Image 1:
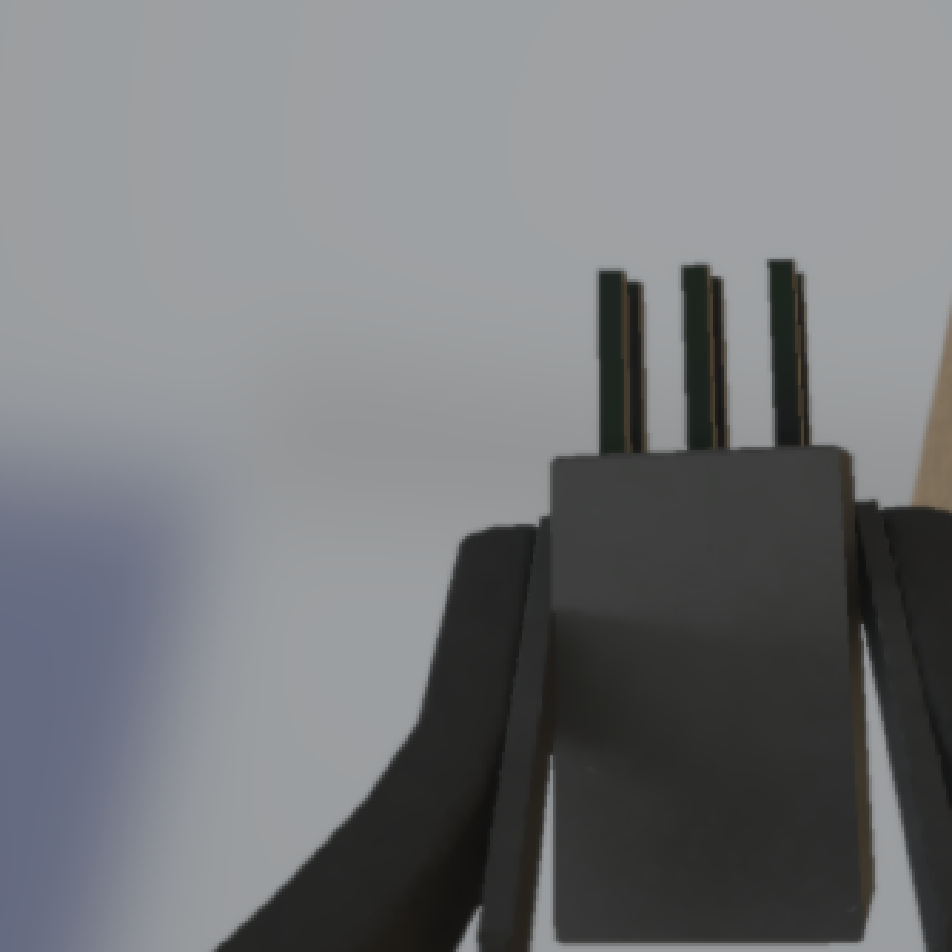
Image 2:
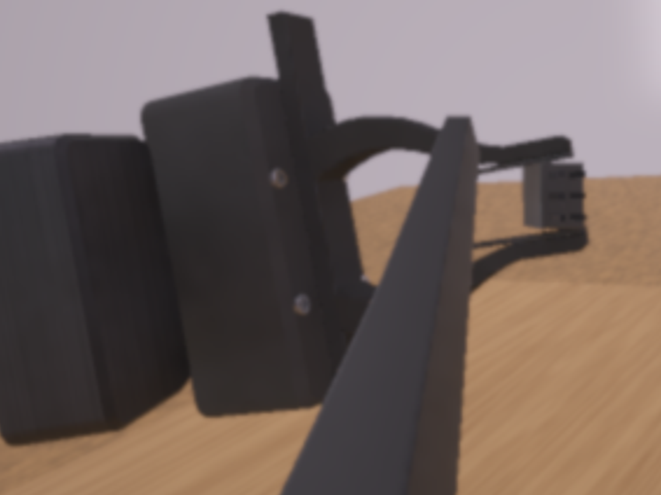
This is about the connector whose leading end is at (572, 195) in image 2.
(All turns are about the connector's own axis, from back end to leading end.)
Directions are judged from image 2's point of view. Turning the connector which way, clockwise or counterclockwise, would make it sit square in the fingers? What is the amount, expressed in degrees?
9.3 degrees counterclockwise
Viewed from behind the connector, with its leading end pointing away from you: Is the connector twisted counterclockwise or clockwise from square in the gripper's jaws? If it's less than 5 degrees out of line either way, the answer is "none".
counterclockwise
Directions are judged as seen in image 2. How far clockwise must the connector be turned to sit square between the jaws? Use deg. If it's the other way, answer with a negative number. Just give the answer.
-9.3
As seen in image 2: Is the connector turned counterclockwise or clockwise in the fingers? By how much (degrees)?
9.3 degrees clockwise
